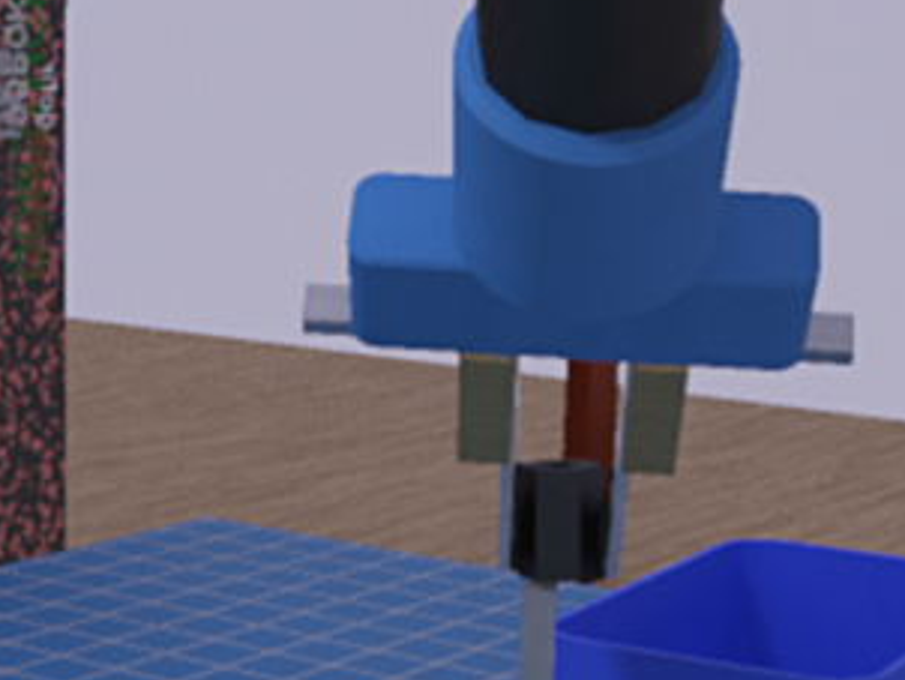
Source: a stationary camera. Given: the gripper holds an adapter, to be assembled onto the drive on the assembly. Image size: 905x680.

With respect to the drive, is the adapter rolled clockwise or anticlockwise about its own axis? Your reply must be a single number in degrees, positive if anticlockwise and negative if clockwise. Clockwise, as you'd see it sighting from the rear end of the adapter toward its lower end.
-31
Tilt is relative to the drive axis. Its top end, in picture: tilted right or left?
left
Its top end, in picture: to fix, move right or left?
right
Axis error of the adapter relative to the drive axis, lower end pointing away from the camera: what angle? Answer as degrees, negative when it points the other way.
-3
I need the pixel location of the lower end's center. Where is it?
(559, 576)
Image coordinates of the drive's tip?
(539, 585)
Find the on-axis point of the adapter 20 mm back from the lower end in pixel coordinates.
(559, 505)
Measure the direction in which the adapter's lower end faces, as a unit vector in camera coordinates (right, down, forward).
[0.01, 0.99, 0.13]
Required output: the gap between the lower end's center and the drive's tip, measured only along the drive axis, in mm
2.6
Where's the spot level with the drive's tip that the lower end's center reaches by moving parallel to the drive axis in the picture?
(558, 585)
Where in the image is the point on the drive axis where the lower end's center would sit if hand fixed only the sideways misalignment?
(540, 576)
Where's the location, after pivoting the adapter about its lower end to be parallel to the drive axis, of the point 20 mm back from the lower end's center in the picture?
(562, 506)
